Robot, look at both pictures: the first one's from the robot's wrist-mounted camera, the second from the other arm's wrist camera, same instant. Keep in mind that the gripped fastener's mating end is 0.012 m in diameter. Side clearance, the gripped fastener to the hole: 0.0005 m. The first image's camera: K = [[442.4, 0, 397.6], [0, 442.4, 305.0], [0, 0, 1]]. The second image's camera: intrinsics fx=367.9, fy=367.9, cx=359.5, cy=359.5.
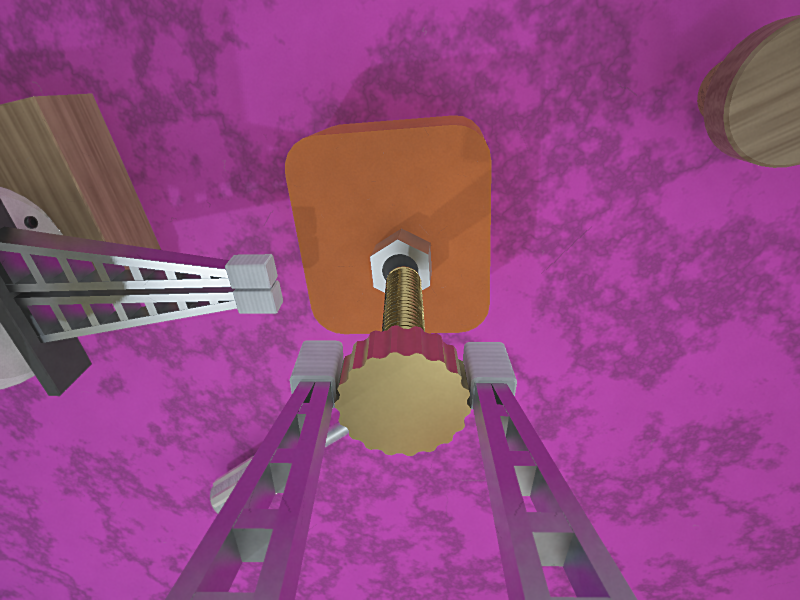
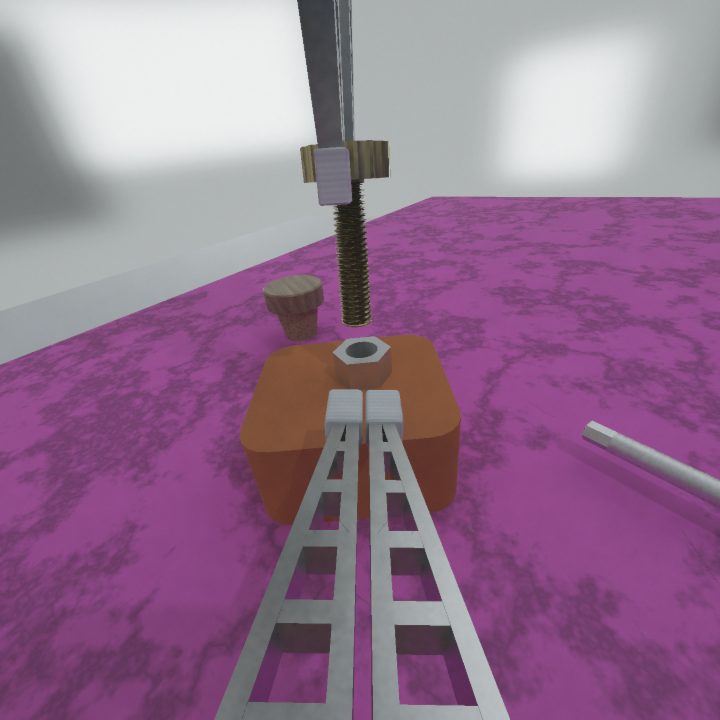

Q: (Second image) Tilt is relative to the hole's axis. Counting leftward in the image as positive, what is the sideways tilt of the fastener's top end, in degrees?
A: -2°

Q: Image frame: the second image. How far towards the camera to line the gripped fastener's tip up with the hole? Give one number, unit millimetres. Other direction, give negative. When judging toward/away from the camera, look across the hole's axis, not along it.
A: 2

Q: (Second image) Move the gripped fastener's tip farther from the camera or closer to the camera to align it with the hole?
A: Closer

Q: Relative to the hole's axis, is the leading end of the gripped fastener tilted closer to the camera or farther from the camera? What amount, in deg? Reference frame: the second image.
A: 6 deg closer

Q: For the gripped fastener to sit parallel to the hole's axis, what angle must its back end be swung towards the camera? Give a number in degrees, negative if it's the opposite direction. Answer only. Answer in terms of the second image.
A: 6
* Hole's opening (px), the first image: (400, 271)
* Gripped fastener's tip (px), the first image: (403, 282)
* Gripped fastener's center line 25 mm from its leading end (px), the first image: (403, 321)
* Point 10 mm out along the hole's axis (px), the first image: (397, 283)
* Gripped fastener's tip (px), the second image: (356, 322)
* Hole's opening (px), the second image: (361, 349)
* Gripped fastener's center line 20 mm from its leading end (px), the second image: (353, 271)
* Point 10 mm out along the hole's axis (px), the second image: (359, 327)
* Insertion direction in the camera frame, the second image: [0.10, 0.85, 0.52]
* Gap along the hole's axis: 11 mm
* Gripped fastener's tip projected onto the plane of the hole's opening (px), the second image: (359, 346)
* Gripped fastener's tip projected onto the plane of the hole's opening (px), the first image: (406, 269)

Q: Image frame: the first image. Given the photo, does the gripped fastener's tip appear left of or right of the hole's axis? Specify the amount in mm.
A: 2 mm right

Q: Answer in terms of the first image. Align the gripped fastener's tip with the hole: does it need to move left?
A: Yes
